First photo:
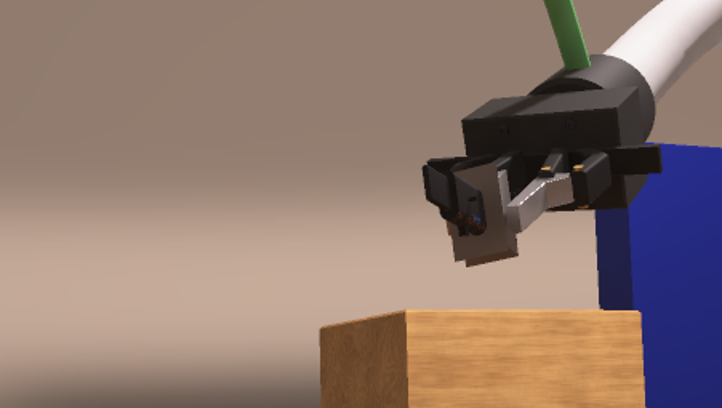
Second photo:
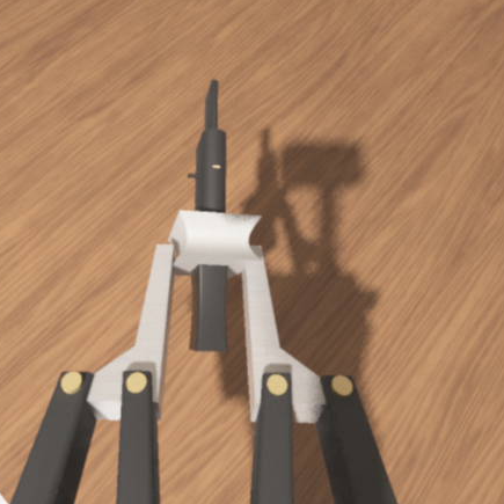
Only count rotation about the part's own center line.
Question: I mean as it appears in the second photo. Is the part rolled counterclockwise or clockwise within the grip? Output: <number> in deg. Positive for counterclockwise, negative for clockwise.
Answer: -10
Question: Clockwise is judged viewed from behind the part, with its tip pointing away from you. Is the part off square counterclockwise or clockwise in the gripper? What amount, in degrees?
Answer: clockwise, 10°
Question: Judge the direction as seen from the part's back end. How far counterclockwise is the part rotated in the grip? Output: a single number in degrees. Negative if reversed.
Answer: -10
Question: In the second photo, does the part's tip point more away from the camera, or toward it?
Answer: away
